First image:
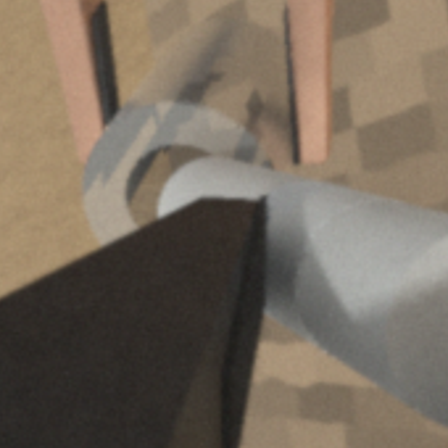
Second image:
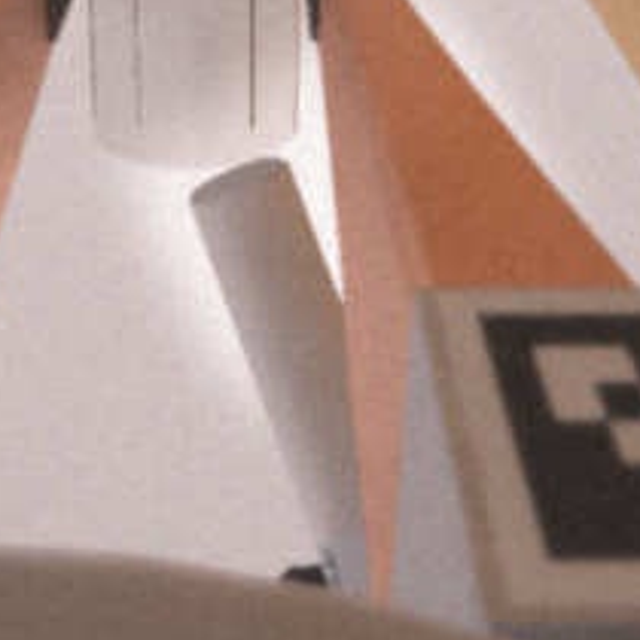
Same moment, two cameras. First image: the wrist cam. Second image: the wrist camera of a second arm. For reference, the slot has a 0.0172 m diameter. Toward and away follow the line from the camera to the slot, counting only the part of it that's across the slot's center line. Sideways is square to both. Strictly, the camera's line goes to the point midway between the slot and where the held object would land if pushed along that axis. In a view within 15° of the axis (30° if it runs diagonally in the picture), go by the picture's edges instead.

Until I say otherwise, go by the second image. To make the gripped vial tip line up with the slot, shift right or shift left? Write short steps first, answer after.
Tip at (236, 176), slot at (195, 125)
Gap along the axis ≈ 8.1 mm
Pushed straight in, it lands at (236, 126)
Its miss has a component of 40.7 px right
Scale that way ≈ 6.77 px/mm
Offset = 40.7 / 6.77 = 6.0 mm
=> Left

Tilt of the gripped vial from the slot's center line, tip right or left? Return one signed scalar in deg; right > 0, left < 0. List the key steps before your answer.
Tip at (236, 176)
50 mm back along its center line: (352, 488)
If it were straight, that would be at (237, 460)
The difference has a component of 109.0 px right
At about 6.42 px/mm, that's 109.0 / 6.42 = 17.0 mm
Its back end leans asin(17.0 / 50) = 20° that way, so its tip points left
=> -20

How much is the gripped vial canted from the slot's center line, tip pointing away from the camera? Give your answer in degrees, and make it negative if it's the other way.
14
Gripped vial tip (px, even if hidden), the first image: (212, 211)
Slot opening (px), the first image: (180, 197)
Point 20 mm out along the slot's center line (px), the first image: (158, 243)
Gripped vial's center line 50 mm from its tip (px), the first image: (303, 251)
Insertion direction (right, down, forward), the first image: [-0.02, -0.33, 0.94]
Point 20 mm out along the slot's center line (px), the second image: (197, 246)
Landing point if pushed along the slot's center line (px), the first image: (219, 194)

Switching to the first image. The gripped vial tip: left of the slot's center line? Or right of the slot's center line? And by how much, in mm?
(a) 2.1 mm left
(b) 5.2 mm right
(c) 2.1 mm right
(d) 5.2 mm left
b

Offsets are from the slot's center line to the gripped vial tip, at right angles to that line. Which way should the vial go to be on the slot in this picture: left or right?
left

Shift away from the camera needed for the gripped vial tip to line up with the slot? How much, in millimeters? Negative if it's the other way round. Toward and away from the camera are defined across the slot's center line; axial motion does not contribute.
3.0
